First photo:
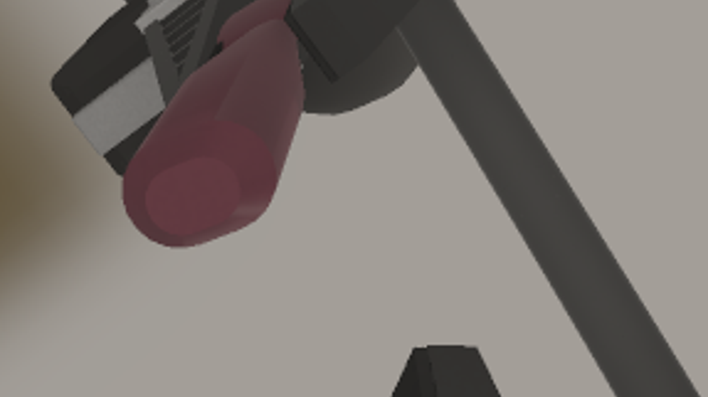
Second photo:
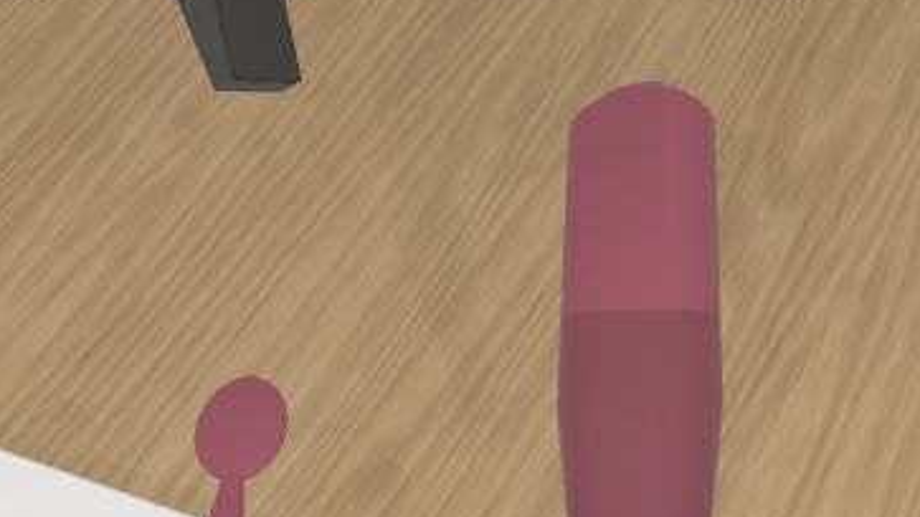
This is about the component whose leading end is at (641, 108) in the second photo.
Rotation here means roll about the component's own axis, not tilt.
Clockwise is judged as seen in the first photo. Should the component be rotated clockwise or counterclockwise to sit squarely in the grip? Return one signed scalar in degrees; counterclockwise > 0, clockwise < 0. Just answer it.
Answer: +14
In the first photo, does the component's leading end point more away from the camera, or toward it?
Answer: Toward
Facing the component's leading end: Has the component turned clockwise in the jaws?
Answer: Yes
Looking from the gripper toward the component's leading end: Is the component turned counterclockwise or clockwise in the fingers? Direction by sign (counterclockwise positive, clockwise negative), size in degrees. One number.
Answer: +14
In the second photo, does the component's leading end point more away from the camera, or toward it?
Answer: Away
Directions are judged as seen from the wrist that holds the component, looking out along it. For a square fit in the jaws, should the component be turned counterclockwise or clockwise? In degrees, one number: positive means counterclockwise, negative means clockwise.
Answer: -14
